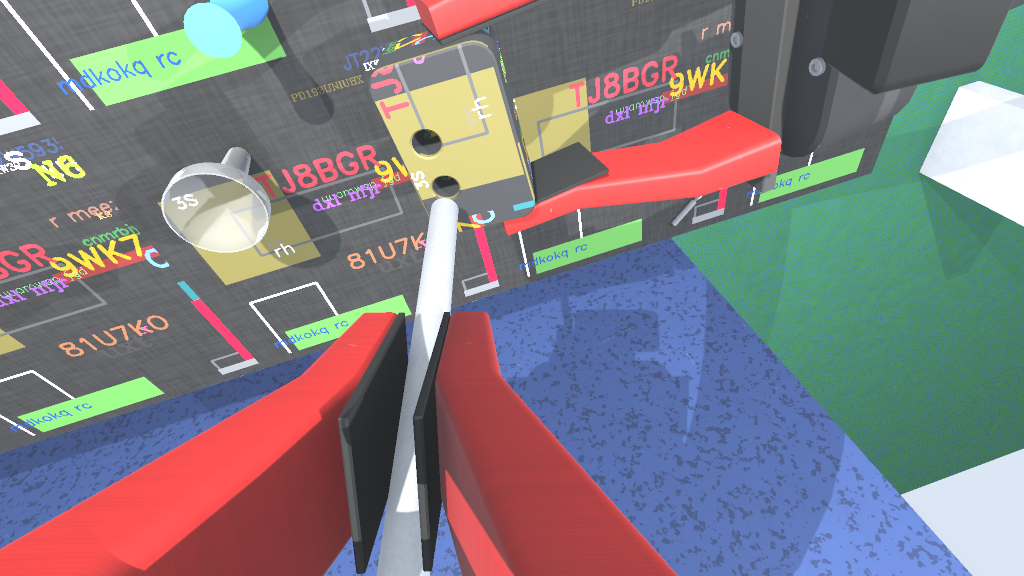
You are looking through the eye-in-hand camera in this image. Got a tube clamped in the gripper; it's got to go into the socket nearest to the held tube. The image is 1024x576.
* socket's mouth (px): [445, 188]
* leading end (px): [444, 209]
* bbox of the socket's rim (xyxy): [431, 176, 459, 200]
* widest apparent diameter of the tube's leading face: 27 px
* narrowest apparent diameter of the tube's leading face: 22 px
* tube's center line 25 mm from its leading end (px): [437, 272]
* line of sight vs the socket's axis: 33 degrees
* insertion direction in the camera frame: [-0.04, -0.70, 0.71]
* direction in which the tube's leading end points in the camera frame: [-0.04, -0.70, 0.71]

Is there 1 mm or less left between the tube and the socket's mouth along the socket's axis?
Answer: no
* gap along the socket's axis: 7.6 mm
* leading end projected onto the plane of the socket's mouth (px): [446, 193]
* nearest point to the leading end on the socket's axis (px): [443, 204]

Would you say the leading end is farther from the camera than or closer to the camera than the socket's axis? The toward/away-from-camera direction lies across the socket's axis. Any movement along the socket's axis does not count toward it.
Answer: farther

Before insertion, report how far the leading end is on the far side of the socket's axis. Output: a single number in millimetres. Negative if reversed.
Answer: 1.6
